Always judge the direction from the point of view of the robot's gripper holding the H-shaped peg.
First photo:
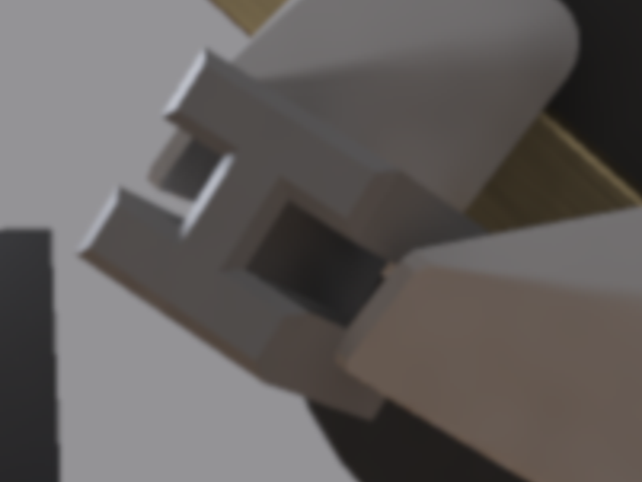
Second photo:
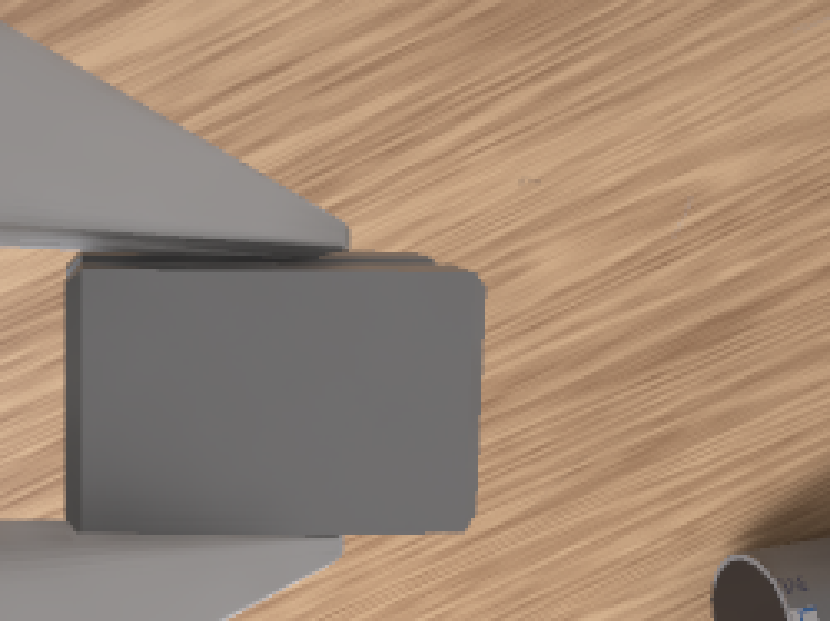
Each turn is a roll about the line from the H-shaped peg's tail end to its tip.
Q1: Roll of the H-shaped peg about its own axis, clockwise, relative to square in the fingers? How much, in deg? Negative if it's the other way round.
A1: 10
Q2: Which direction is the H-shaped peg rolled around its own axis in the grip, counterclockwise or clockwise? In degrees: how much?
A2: clockwise, 10°
